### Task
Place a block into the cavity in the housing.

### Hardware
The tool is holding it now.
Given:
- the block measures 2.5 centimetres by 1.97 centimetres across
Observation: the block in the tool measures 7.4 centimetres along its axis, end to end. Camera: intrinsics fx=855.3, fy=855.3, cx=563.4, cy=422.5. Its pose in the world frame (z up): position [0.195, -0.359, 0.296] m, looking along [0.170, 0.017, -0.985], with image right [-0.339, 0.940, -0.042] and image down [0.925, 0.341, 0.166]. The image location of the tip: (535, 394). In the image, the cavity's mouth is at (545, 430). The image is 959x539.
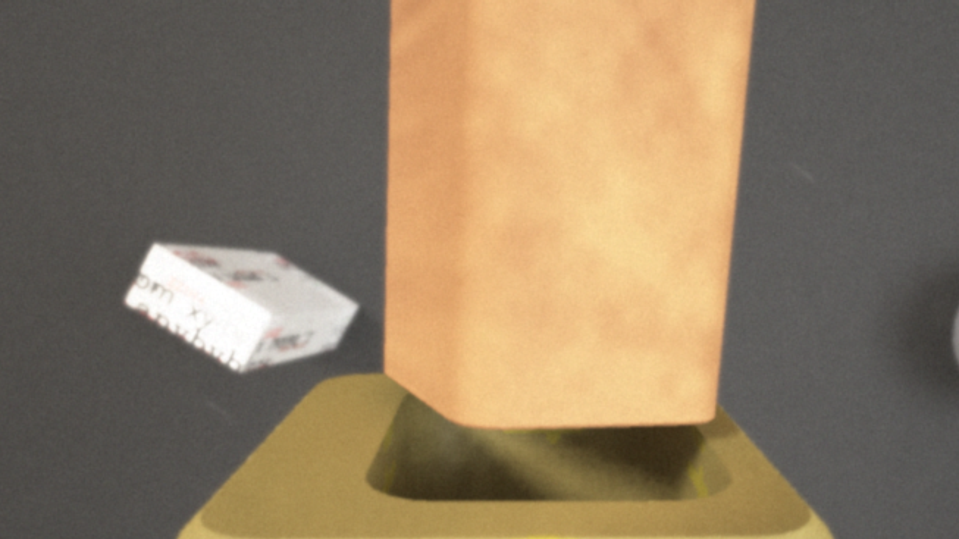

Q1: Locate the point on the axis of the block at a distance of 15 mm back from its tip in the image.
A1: (546, 197)
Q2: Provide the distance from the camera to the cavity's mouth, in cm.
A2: 6.4 cm
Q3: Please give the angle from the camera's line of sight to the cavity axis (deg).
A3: 73
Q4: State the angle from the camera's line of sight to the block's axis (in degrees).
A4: 80
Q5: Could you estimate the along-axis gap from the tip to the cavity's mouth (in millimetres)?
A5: 1.7
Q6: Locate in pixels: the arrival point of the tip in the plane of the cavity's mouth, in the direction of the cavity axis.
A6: (535, 414)
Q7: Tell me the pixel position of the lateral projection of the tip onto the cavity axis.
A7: (545, 409)
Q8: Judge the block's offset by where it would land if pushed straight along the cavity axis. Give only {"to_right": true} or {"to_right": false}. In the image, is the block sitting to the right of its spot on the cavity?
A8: {"to_right": false}
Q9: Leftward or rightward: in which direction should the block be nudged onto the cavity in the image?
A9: Rightward
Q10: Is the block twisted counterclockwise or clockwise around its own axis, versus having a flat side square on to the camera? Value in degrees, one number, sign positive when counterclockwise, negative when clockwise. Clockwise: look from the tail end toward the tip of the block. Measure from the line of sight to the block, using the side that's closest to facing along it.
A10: +22
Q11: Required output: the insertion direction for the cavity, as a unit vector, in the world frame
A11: [0.94, 0.31, -0.12]
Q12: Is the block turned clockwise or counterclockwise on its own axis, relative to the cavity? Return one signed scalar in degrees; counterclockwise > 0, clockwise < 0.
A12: +20
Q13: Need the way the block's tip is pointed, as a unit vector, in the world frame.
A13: [0.96, 0.28, -0.03]
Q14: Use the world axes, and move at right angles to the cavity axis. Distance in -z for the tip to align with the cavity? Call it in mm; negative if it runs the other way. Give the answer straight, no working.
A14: -4.3
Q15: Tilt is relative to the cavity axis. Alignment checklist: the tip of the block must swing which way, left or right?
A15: right
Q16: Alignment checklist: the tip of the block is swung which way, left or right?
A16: left
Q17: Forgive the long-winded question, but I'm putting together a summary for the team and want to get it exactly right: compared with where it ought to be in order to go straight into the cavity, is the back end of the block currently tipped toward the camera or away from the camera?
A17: Away
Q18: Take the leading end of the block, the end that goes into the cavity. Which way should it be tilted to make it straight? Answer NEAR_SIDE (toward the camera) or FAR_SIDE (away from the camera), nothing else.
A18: FAR_SIDE
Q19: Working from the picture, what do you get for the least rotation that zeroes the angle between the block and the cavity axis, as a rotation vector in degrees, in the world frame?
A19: [-1, 5, 2]
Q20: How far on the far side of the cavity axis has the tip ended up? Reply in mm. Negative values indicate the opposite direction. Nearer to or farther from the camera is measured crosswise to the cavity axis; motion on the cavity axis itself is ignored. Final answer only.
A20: +4.4
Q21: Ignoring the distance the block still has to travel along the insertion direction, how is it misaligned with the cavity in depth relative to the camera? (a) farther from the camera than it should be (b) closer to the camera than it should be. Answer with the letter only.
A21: a
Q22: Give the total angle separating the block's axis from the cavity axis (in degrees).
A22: 5
